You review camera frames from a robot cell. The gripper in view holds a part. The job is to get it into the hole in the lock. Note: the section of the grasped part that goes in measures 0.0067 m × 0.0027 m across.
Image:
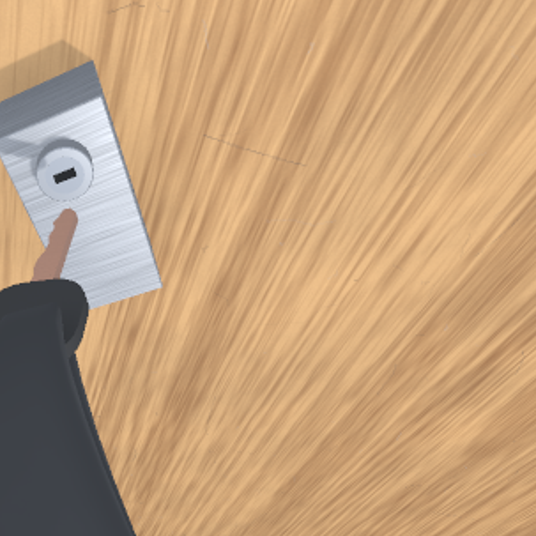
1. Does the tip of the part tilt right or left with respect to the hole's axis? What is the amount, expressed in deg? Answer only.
14 degrees right
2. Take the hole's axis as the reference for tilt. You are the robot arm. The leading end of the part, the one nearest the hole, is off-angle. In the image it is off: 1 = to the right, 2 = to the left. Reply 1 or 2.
1
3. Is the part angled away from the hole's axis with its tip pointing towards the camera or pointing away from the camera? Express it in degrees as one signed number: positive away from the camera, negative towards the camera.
-1
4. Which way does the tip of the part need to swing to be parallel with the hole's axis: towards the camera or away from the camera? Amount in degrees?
1 degree away
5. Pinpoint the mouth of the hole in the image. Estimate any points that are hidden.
[64, 175]
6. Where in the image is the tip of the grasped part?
[68, 212]
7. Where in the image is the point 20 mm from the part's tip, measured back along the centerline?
[53, 253]
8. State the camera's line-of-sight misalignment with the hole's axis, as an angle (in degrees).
26
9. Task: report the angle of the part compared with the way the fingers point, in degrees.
14
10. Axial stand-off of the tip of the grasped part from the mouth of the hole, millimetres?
23 mm
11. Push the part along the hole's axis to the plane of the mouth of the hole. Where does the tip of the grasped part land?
[65, 175]
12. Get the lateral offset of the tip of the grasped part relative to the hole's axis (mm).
0
